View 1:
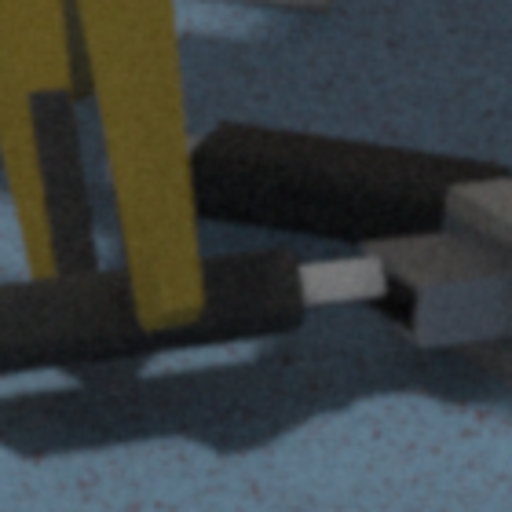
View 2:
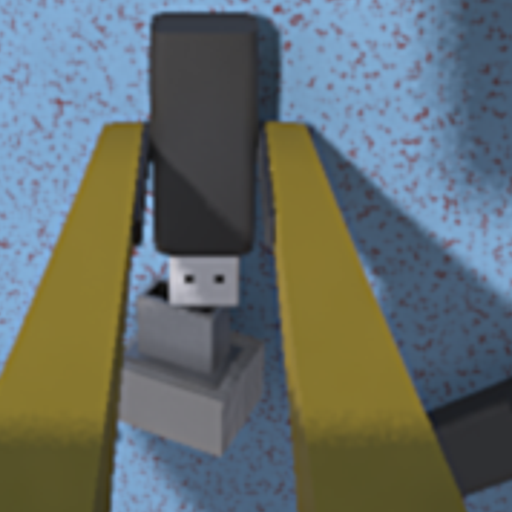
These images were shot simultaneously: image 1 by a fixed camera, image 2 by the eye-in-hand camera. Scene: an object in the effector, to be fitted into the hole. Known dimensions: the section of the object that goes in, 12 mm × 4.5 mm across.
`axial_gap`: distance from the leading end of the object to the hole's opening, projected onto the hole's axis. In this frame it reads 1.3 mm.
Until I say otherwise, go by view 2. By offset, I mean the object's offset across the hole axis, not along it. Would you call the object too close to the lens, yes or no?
Yes
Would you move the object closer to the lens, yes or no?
No
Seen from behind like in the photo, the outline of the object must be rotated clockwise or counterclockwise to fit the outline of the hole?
clockwise
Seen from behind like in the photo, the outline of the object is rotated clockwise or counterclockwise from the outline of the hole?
counterclockwise
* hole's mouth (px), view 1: (388, 295)
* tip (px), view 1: (360, 281)
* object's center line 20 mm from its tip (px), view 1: (210, 302)
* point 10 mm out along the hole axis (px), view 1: (314, 306)
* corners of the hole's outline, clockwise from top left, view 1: (363, 257), (417, 292), (414, 334), (360, 298)
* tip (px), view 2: (204, 298)
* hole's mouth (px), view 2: (183, 296)
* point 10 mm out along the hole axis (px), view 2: (182, 250)
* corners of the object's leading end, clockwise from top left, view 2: (170, 290), (237, 290), (238, 305), (170, 305)
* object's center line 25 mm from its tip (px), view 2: (204, 176)
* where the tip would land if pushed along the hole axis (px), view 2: (204, 303)
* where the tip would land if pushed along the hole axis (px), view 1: (370, 280)
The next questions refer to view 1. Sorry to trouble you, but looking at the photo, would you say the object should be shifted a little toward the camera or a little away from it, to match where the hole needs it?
toward
